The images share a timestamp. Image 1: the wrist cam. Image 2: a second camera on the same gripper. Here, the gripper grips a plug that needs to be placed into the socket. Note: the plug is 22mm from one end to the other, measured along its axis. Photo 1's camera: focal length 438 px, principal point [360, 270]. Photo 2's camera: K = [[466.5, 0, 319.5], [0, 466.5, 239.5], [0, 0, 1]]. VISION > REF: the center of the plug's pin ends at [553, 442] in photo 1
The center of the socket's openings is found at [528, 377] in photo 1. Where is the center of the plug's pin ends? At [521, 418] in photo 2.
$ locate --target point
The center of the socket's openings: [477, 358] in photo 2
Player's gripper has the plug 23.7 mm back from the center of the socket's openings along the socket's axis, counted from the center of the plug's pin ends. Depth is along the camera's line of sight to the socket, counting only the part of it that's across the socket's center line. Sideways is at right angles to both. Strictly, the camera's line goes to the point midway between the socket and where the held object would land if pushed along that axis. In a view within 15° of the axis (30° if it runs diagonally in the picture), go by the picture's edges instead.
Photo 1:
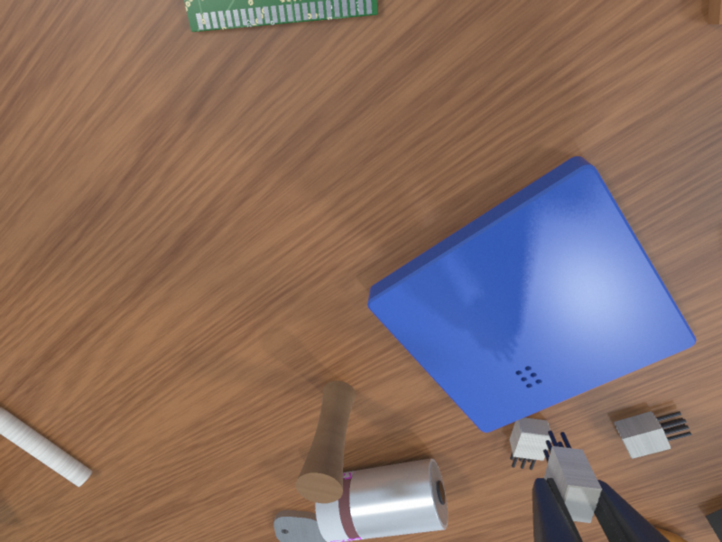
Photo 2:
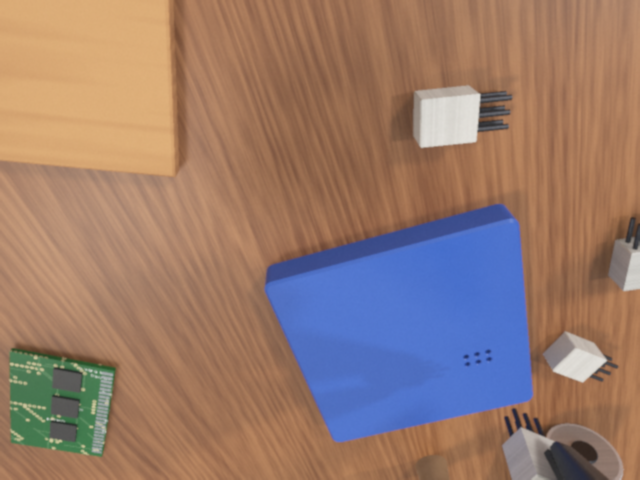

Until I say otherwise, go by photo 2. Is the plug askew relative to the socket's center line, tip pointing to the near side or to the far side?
far side

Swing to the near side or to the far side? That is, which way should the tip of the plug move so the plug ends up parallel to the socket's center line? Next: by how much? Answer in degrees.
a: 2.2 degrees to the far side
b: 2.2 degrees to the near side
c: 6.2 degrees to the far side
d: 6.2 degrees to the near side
d

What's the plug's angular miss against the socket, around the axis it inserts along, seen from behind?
41.2 degrees clockwise

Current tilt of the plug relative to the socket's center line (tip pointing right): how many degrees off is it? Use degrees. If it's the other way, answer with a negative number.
5.1

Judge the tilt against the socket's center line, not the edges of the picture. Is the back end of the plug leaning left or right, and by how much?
Left, 5.1°

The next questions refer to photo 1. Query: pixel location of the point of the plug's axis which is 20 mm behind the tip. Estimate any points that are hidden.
[577, 499]

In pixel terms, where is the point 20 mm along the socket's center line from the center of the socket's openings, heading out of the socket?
[543, 423]

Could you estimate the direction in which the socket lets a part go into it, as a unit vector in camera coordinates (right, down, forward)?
[0.11, -0.48, 0.87]

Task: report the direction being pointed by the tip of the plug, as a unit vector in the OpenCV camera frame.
[0.11, -0.36, 0.93]

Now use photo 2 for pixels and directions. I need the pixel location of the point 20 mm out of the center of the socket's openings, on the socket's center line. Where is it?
[500, 410]

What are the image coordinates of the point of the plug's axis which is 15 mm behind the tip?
[538, 467]

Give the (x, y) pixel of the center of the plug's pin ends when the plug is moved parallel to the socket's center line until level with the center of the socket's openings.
[491, 355]

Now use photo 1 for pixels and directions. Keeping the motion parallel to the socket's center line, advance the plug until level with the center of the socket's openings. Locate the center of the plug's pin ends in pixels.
[535, 385]

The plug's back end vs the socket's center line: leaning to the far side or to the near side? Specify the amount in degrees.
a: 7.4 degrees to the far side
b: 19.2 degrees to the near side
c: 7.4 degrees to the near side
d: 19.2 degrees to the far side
c

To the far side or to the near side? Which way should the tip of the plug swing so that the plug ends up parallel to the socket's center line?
near side

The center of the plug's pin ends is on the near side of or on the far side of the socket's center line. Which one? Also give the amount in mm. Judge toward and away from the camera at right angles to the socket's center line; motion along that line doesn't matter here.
far side, 4.1 mm
